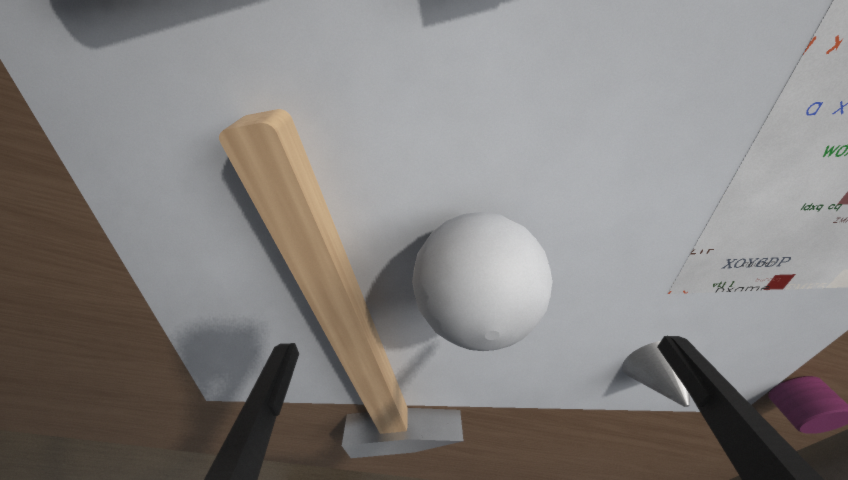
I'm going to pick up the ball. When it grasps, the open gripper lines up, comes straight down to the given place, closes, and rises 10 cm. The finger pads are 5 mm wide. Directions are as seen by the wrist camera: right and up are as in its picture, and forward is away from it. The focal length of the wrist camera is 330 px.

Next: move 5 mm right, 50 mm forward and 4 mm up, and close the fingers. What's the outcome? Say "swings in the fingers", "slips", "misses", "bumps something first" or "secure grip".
secure grip

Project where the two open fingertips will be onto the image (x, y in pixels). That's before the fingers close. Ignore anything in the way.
(353, 301) and (591, 296)

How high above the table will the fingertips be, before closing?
38 mm
